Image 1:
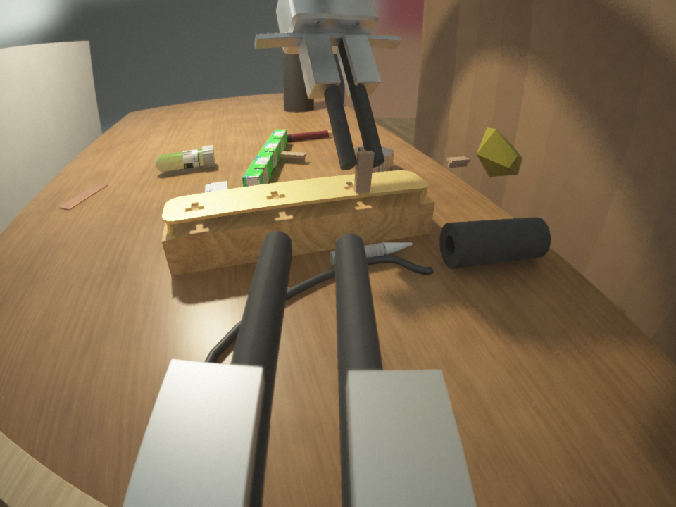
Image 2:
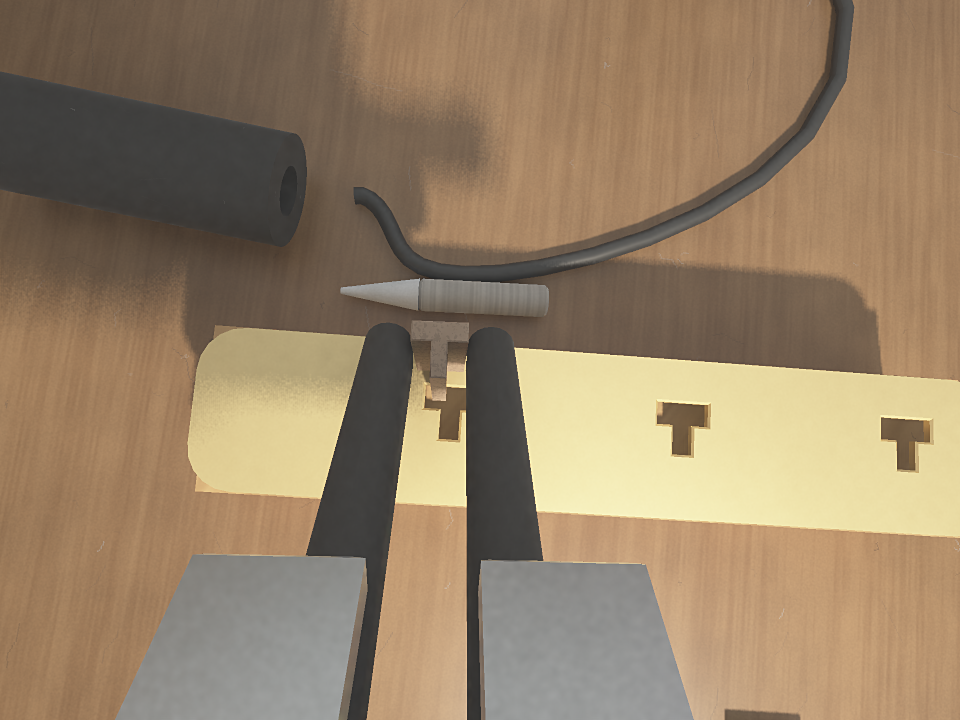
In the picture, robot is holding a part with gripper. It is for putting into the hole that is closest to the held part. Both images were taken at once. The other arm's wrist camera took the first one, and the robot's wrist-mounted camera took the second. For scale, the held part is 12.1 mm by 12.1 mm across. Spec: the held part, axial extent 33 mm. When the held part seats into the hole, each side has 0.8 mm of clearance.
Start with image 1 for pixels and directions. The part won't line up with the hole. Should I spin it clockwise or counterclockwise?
Spin it 2° clockwise.

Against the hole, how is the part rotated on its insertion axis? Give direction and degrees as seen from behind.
Anticlockwise 2°

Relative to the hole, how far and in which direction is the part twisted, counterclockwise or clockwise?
It's twisted 2° counterclockwise.

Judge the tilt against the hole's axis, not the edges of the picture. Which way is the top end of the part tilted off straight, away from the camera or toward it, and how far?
Toward the camera, 5 degrees

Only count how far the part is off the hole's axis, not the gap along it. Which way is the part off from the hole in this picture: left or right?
right

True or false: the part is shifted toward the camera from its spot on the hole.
True

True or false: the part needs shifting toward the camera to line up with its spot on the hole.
False

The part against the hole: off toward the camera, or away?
toward the camera

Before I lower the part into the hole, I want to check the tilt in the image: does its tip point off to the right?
No

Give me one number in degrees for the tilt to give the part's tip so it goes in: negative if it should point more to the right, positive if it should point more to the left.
-2°
